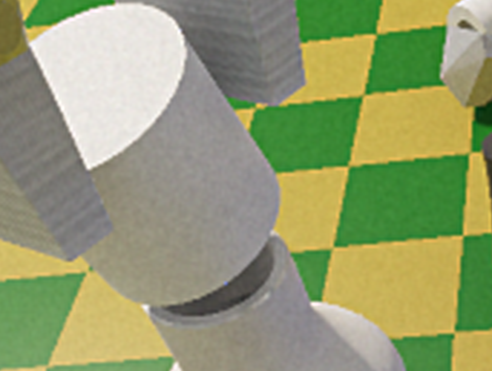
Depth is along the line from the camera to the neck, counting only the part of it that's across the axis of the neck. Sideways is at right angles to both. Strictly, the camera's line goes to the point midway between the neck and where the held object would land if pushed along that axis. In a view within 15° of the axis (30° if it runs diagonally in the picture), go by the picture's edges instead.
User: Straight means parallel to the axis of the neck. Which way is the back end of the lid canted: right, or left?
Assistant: It's canted left.
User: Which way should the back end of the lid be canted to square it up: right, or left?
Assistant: It should be canted right.
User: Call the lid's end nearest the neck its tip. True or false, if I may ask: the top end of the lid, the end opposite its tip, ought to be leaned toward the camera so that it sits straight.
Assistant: False
